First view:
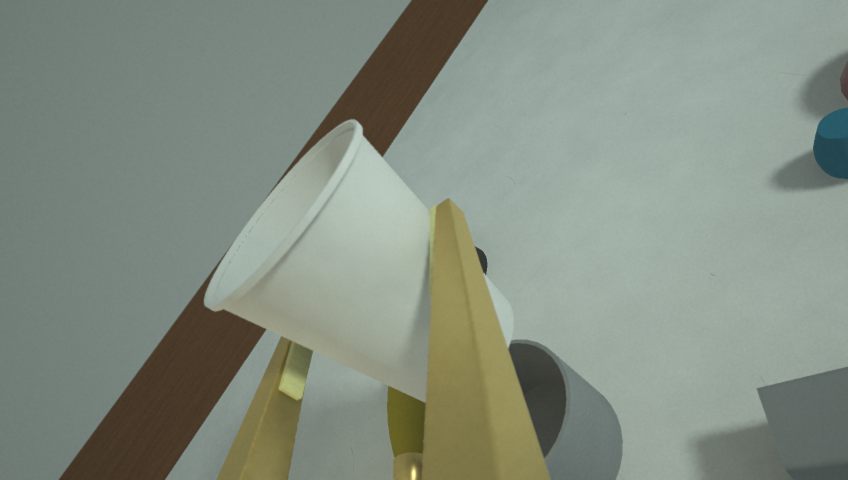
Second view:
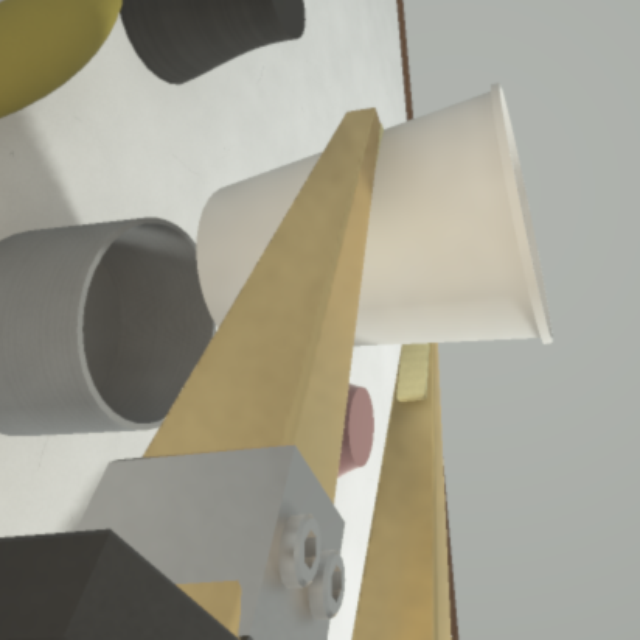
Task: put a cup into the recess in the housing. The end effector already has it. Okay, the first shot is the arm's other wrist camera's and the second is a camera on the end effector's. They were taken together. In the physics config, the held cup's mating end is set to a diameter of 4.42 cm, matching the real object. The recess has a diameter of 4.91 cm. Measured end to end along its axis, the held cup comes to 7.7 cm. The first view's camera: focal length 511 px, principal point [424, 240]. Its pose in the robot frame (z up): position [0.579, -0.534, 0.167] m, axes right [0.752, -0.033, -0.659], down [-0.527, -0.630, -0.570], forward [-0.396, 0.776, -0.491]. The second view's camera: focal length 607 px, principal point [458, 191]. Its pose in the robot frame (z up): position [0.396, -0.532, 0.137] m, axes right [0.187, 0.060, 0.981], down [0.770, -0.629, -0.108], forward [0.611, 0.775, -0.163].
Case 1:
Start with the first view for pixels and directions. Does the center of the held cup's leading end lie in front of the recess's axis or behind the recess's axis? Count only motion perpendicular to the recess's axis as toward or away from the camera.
Behind
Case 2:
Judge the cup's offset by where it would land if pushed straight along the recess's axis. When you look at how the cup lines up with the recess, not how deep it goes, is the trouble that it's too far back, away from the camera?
Yes
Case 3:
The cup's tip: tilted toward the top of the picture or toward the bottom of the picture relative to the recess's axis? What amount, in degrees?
0°
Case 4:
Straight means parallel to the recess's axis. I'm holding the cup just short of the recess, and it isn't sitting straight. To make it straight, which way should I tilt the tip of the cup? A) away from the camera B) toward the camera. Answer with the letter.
A
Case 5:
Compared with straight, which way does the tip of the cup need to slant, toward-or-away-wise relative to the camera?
Away from the camera
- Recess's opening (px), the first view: [500, 409]
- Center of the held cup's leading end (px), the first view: [462, 346]
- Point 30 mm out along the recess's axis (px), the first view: [442, 369]
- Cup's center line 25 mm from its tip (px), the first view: [410, 306]
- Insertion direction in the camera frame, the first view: [0.66, 0.57, 0.49]
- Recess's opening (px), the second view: [158, 319]
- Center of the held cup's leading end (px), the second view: [245, 267]
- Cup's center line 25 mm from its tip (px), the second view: [333, 249]
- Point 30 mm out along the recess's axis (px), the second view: [268, 310]
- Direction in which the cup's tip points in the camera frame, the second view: [-0.97, 0.20, 0.13]
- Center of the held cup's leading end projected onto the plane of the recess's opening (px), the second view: [184, 272]
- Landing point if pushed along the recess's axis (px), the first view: [493, 369]
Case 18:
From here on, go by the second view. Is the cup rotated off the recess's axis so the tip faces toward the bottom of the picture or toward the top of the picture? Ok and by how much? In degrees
5° down
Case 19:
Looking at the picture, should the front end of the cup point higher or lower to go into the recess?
higher
